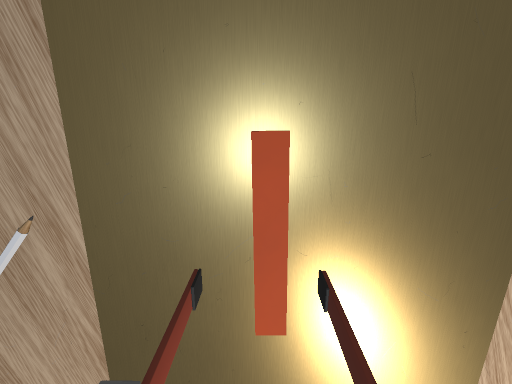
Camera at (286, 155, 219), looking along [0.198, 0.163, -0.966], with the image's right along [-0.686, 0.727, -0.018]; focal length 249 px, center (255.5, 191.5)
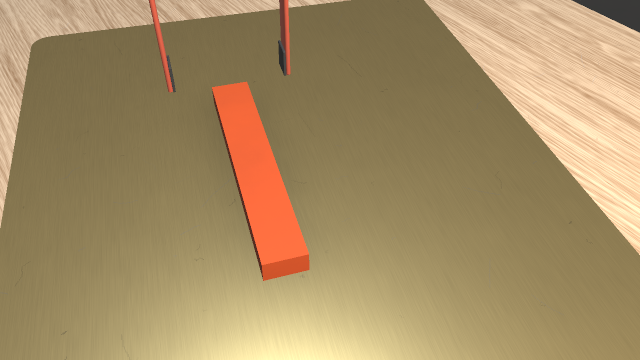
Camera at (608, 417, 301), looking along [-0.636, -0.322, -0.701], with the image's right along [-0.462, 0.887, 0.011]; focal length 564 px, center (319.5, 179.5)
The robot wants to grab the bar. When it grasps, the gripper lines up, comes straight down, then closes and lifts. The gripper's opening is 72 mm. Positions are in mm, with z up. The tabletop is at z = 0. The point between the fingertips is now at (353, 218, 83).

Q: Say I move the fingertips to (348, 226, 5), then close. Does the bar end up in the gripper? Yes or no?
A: Yes
